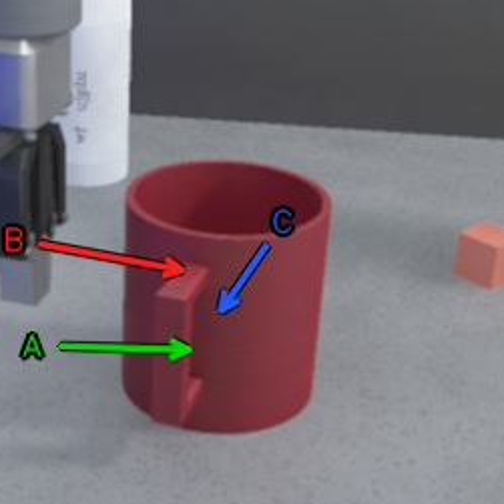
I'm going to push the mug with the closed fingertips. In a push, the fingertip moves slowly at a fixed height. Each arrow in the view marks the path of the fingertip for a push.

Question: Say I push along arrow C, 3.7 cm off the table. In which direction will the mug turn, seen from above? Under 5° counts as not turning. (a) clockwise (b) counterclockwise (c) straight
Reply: c
